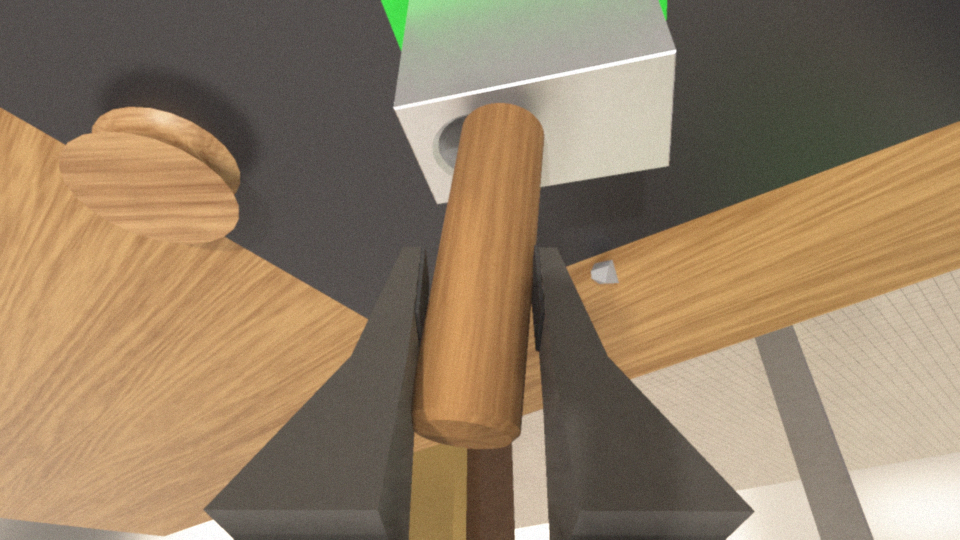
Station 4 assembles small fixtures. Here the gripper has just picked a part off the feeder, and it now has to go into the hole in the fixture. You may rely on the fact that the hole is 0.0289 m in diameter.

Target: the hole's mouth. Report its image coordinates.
[478, 150]
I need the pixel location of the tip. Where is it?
[503, 131]
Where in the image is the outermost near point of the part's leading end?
[503, 103]
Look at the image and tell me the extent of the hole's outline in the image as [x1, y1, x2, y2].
[438, 118, 519, 179]
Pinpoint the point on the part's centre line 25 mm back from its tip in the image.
[495, 189]
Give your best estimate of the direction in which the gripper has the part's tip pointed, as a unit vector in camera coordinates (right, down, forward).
[0.12, -0.84, 0.52]
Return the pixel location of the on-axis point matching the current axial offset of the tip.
[478, 161]
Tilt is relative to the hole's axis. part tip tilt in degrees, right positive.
7
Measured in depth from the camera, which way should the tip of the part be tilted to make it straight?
Away from the camera
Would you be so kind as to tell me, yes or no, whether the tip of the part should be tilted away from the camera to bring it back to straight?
Yes
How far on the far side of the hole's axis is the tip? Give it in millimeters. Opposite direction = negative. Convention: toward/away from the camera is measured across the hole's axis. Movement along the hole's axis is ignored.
-13.0
